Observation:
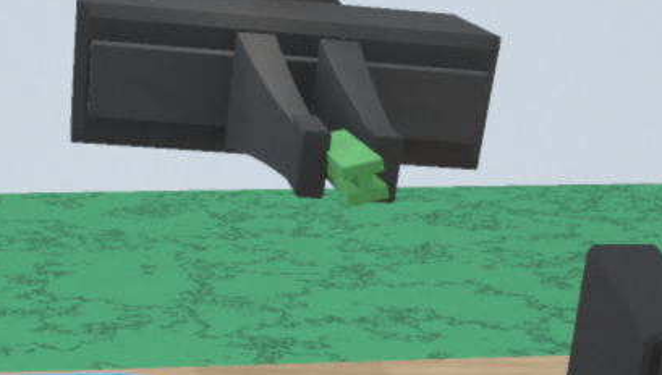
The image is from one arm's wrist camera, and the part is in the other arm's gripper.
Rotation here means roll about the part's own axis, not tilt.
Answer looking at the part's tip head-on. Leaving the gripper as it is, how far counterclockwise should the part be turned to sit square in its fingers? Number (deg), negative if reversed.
-17
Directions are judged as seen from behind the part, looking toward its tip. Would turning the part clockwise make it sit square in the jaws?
No
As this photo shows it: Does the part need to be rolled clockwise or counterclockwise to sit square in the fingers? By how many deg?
Clockwise, 17°
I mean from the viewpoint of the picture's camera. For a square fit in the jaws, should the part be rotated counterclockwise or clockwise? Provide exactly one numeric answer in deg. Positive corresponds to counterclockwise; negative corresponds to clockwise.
-17
